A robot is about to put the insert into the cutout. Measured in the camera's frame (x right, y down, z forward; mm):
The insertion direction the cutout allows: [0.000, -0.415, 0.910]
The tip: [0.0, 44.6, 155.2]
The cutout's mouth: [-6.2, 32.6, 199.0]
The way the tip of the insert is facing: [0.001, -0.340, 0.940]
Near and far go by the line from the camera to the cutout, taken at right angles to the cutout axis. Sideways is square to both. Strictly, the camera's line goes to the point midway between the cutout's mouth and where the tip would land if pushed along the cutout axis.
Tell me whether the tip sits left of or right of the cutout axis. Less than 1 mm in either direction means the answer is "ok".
Right
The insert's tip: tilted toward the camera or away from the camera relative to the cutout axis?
Away
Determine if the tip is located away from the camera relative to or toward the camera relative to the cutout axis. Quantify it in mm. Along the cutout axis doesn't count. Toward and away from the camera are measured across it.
7.5 mm toward
